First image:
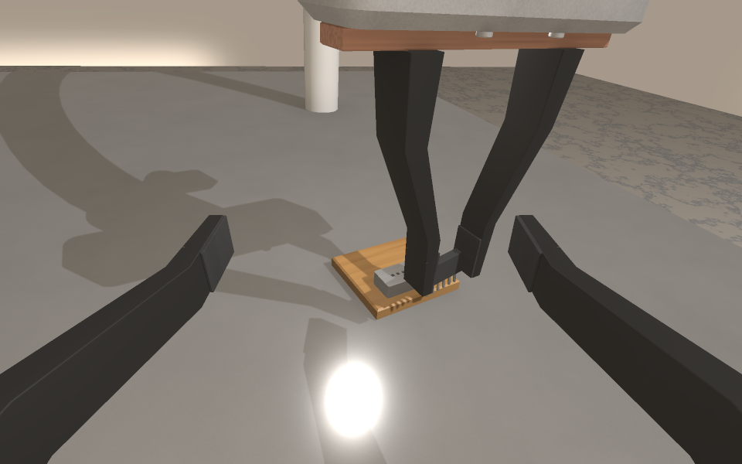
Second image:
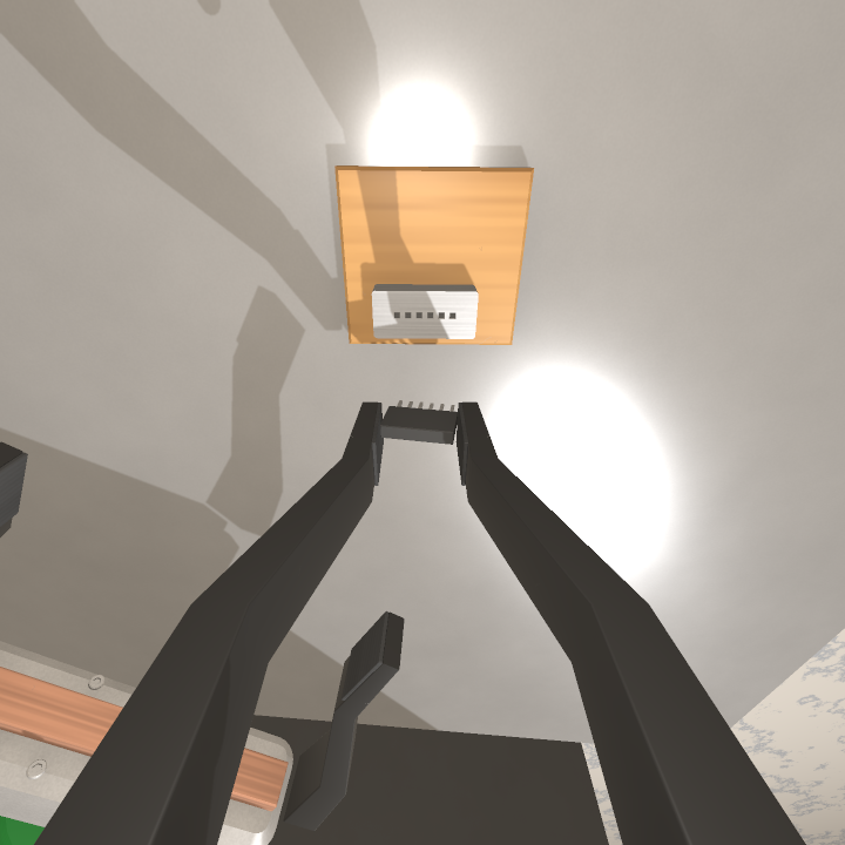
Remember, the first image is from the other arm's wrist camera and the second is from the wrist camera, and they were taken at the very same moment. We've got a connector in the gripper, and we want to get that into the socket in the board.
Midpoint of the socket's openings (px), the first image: [405, 270]
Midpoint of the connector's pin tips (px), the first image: [440, 288]
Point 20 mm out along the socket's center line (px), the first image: [409, 240]
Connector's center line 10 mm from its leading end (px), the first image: [440, 273]
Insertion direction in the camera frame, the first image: [-0.06, 0.85, 0.52]
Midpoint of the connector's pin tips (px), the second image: [426, 403]
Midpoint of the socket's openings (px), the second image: [424, 315]
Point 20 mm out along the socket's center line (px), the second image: [425, 338]
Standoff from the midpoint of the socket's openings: 7.5 mm
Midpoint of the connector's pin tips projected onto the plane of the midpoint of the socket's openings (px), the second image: [426, 393]
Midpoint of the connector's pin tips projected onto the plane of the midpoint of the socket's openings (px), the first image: [438, 300]
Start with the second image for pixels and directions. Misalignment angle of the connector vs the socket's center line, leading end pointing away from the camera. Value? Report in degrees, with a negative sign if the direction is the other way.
+1
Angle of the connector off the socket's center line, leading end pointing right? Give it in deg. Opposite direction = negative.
+10
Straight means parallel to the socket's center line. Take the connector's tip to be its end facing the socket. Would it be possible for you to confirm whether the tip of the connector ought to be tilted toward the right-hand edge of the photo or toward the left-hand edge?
It ought to be tilted toward the left-hand edge.
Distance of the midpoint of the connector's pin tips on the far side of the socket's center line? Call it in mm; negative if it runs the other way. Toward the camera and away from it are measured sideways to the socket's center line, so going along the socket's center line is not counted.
+27.7
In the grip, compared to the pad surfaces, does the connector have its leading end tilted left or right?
Right
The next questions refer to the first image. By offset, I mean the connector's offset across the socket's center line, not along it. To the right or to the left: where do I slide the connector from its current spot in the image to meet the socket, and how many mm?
To the left, 19.5 mm
